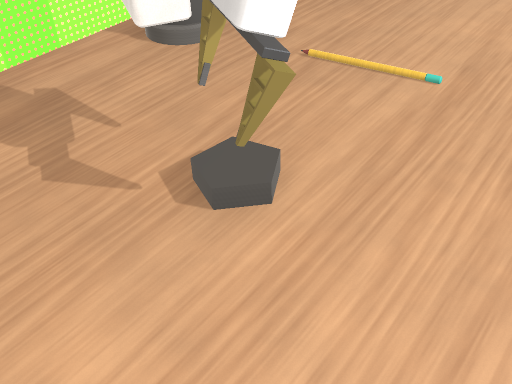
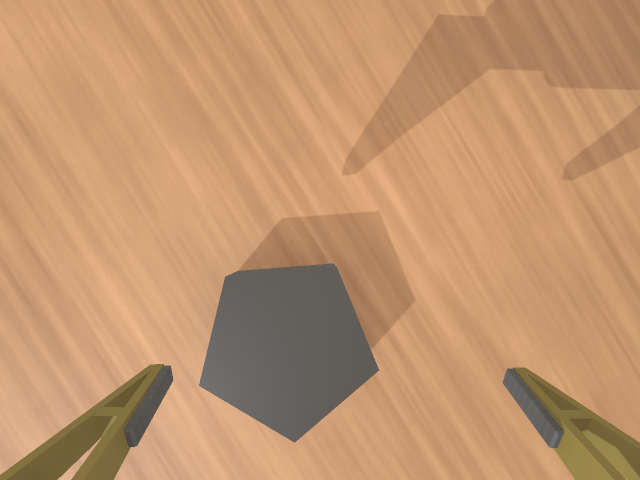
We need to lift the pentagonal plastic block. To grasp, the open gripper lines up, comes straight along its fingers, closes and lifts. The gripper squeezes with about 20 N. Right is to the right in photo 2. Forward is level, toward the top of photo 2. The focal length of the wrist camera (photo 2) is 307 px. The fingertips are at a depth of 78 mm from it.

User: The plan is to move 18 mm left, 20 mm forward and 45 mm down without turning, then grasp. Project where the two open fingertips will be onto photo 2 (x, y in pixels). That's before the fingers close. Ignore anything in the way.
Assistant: (179, 272) and (391, 275)

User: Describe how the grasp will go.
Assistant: It's held firmly, and lifts cleanly.
